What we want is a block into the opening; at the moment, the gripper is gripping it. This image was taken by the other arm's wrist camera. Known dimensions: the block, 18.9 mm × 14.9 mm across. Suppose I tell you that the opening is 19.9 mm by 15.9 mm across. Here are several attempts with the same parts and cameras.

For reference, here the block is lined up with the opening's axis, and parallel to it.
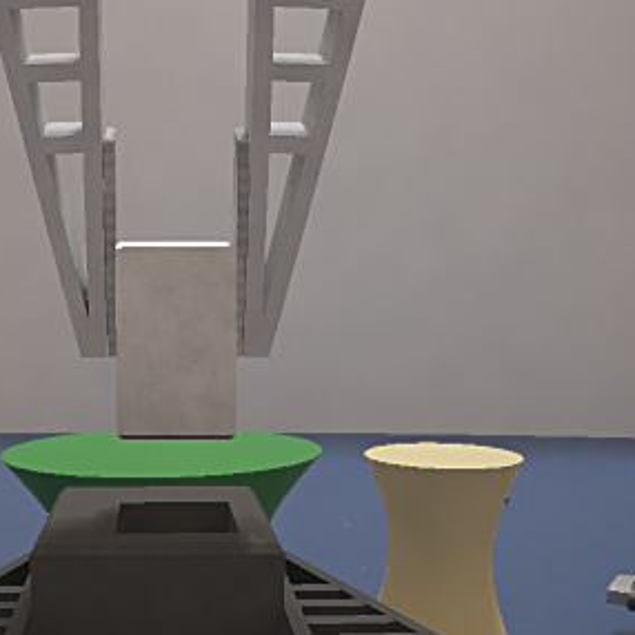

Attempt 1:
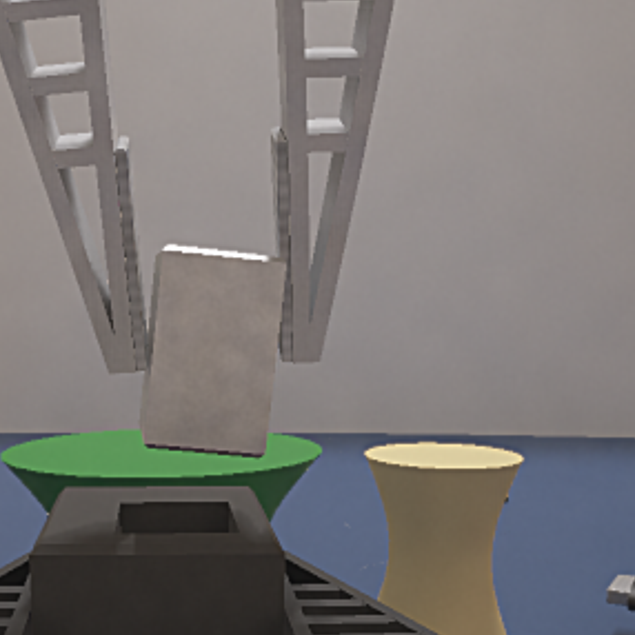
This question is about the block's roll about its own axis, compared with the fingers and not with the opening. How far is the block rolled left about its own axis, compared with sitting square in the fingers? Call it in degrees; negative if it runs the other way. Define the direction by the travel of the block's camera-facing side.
-6
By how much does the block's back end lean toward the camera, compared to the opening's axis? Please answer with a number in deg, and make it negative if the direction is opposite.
0
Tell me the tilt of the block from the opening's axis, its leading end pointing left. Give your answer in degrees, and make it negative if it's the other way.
6
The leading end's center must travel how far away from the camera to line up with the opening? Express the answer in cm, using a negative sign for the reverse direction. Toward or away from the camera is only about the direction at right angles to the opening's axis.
0.4
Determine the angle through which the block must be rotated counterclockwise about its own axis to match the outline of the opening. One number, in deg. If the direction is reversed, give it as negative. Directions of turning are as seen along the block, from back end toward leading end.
-3
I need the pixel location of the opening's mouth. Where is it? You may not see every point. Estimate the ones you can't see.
(175, 516)

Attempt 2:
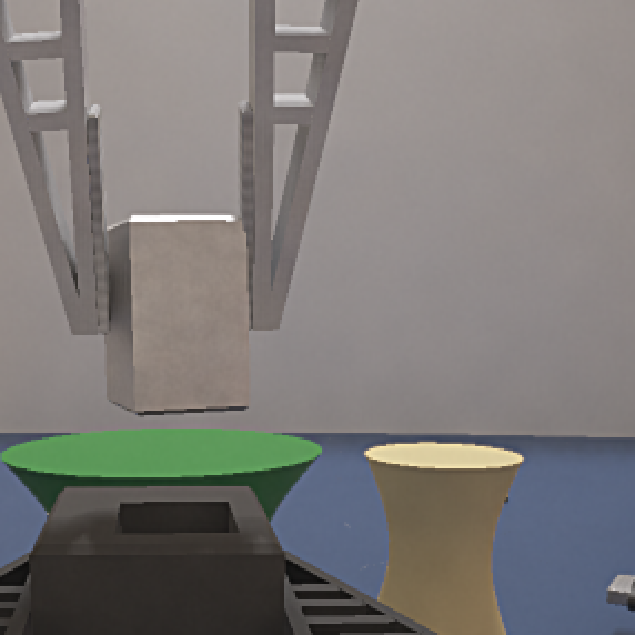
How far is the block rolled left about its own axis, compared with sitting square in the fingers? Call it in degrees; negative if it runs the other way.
-14
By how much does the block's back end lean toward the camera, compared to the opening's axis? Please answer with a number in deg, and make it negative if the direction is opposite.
0
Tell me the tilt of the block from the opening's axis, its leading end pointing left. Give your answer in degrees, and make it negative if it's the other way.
-1
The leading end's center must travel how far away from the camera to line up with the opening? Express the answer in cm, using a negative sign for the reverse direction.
0.0
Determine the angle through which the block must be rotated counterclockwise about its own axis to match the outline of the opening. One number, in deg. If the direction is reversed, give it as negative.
-13
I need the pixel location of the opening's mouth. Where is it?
(175, 516)

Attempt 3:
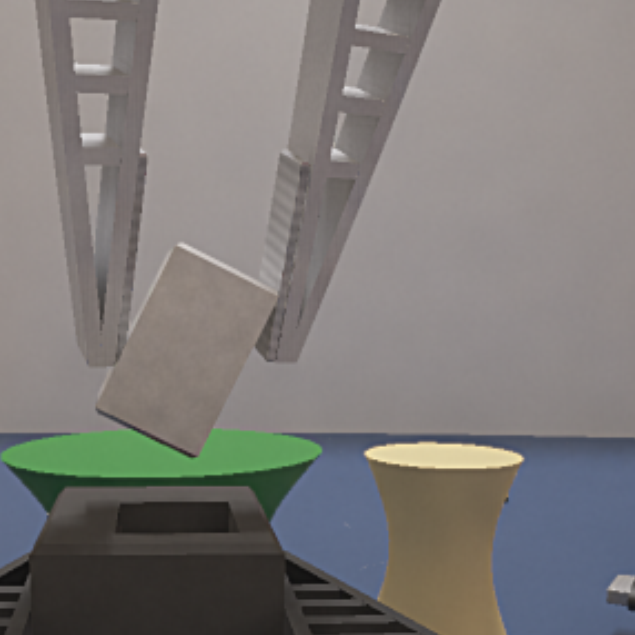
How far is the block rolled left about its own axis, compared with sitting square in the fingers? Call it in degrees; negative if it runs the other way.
17
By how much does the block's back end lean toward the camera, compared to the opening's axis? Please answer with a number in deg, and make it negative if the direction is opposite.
-2
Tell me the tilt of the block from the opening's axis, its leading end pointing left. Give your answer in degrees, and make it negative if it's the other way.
27
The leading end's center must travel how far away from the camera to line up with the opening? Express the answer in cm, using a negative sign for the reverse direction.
-0.5
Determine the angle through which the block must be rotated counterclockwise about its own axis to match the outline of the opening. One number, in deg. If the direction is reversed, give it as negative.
-2
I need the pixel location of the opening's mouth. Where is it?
(175, 516)

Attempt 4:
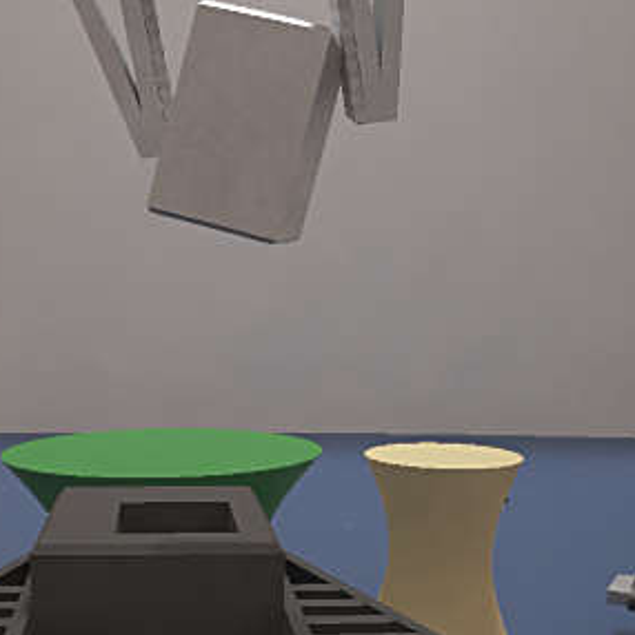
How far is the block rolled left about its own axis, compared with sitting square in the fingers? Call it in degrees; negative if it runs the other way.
13
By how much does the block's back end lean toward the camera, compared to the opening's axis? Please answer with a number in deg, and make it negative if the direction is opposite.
8
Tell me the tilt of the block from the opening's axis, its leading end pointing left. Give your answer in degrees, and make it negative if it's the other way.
14
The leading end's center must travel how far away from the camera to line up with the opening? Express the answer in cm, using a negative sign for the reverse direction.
1.4
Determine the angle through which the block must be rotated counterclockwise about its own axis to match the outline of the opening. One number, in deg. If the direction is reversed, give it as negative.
15
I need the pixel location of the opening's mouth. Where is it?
(175, 516)

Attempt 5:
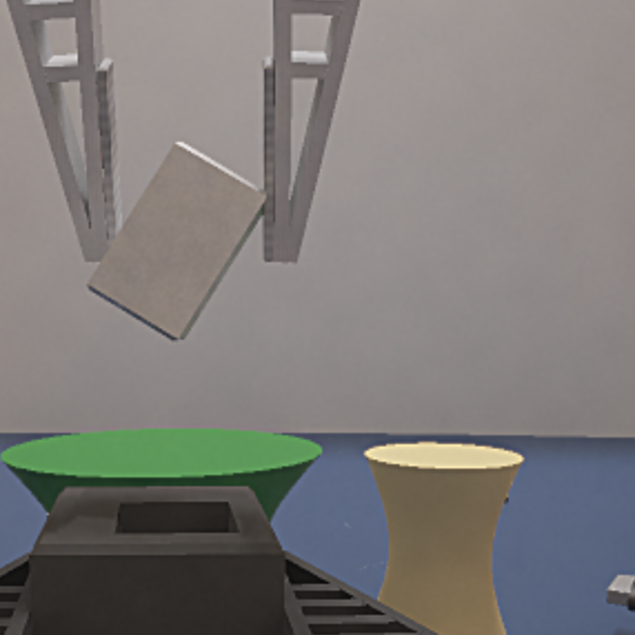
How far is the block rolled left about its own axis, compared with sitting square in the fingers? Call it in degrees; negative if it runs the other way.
-1
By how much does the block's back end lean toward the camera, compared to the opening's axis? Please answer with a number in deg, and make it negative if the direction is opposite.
1
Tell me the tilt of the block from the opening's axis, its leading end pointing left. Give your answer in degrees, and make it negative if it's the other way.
32
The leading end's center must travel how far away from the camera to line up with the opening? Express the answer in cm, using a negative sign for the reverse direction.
-1.6
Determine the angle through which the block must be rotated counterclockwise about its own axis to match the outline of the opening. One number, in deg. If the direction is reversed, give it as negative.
5
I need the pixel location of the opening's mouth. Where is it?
(175, 516)

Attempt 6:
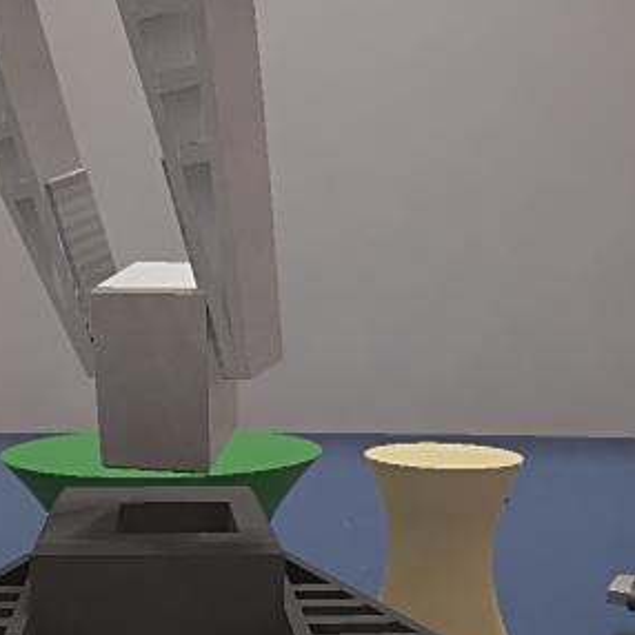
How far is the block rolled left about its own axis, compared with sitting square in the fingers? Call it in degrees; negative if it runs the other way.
-28
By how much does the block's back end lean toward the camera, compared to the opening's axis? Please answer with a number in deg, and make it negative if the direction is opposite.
12
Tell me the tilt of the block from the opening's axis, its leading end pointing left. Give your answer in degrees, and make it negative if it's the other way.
-2
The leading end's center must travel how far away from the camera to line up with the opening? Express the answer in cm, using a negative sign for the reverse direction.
-0.5
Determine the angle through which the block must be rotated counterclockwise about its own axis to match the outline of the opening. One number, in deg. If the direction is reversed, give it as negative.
16
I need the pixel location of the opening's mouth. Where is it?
(175, 516)

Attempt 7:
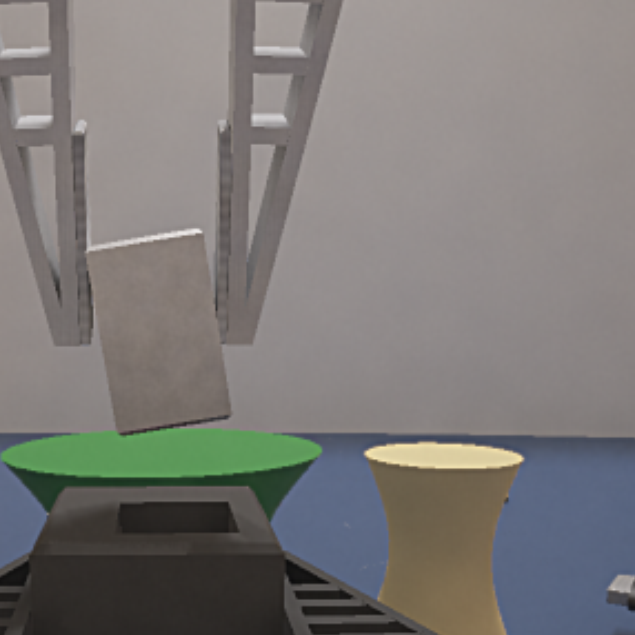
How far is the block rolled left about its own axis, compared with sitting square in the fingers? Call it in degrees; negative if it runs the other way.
0
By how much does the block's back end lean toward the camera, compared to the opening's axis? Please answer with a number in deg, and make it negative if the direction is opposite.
3
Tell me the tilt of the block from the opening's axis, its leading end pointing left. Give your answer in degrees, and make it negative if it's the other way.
-9
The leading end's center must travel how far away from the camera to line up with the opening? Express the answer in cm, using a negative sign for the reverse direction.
-0.3
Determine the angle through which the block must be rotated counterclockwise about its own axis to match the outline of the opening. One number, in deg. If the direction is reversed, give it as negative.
0
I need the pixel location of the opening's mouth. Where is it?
(175, 516)
